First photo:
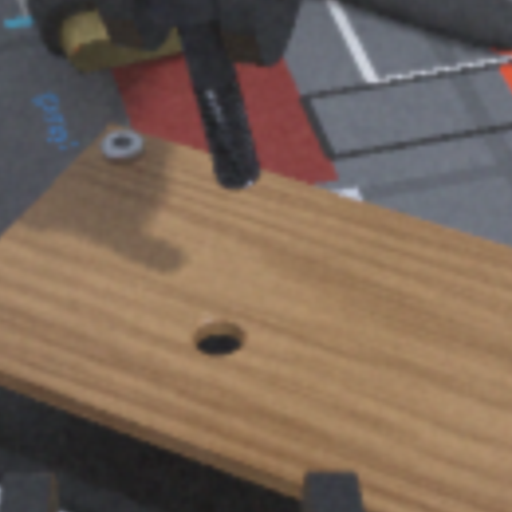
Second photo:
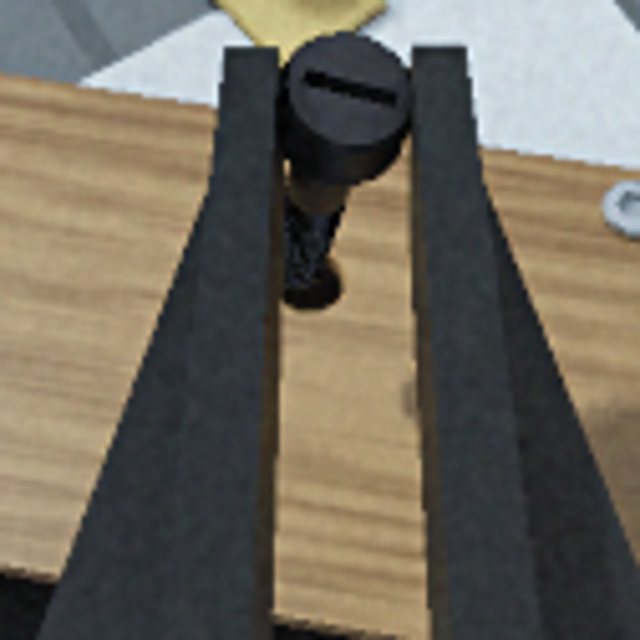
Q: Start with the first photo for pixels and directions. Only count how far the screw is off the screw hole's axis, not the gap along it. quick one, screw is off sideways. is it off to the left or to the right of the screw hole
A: to the right
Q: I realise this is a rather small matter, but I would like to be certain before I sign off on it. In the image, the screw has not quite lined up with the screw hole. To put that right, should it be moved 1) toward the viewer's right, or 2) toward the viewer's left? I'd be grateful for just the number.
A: 2
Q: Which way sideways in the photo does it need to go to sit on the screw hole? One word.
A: left
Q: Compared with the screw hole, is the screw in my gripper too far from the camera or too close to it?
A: It's too far from the camera.
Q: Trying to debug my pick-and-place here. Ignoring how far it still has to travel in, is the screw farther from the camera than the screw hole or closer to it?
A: Farther
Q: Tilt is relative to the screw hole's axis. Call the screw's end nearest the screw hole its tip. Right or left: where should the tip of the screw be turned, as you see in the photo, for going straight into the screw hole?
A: left
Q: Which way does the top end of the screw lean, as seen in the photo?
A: Left
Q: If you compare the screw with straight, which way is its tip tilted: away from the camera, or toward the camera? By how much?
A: Toward the camera, 4.1 degrees
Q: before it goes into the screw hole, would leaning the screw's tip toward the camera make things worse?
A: yes
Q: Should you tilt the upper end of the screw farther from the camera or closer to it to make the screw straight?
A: closer
